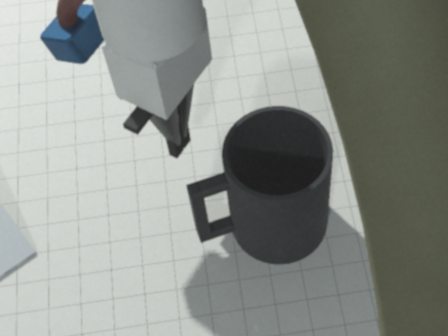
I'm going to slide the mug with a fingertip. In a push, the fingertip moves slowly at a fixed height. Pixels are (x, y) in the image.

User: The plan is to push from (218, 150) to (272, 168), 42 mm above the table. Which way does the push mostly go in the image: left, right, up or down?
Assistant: right

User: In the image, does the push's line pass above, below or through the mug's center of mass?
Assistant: Above it

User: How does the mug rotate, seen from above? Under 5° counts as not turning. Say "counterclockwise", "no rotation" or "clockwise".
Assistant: clockwise
